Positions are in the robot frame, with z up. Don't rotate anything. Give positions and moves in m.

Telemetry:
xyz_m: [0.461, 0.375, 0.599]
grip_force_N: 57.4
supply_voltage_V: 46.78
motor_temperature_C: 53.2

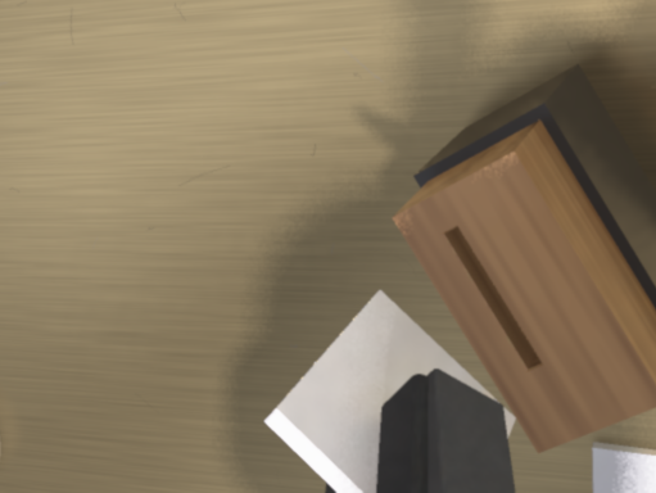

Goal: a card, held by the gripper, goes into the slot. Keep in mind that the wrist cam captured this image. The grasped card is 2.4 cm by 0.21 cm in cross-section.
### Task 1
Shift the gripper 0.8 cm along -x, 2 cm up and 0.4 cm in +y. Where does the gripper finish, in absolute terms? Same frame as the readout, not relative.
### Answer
[0.453, 0.379, 0.619]
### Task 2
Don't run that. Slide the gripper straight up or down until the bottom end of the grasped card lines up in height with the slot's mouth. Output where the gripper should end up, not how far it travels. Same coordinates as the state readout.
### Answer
[0.461, 0.375, 0.577]
